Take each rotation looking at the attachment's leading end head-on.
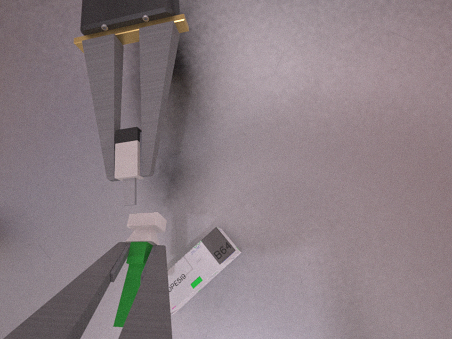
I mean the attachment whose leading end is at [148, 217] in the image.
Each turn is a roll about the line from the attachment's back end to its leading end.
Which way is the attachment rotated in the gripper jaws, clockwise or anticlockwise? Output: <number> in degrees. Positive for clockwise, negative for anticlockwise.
+20.6
